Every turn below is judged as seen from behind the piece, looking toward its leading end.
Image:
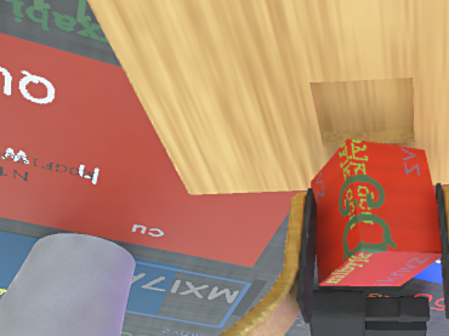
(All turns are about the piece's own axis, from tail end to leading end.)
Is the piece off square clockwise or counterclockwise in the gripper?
Clockwise
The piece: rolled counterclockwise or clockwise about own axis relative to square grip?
Clockwise
